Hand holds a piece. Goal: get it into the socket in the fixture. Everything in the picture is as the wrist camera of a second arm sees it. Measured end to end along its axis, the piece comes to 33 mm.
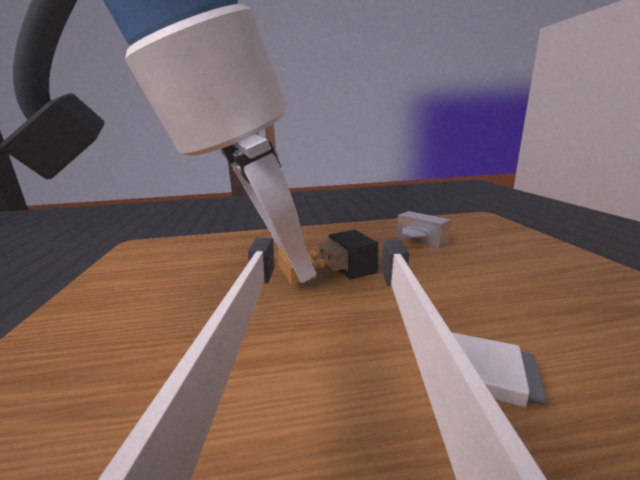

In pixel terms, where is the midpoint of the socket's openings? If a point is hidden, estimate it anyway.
[326, 256]
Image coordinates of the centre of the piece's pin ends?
[319, 258]
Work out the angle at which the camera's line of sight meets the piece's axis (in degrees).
69.6
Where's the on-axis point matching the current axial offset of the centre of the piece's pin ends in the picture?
[316, 258]
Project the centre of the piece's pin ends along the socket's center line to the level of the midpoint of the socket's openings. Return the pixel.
[328, 256]
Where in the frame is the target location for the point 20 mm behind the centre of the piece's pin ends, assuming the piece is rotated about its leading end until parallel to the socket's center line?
[297, 263]
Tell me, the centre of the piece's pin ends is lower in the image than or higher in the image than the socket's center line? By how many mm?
0.9 mm lower
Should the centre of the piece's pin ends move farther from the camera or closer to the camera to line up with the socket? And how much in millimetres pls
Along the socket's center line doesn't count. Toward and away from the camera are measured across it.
Unclear from this view: probably between 3.0 mm farther and 13.0 mm farther. I'd look again from closer, or from another side.
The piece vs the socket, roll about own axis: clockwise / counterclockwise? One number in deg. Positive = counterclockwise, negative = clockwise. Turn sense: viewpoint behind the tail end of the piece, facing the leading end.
-5.0
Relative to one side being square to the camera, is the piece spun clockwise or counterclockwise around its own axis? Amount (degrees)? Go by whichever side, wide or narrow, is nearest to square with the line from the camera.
30.1° clockwise
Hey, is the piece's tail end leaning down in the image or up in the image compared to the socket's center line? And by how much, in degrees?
0.6° down
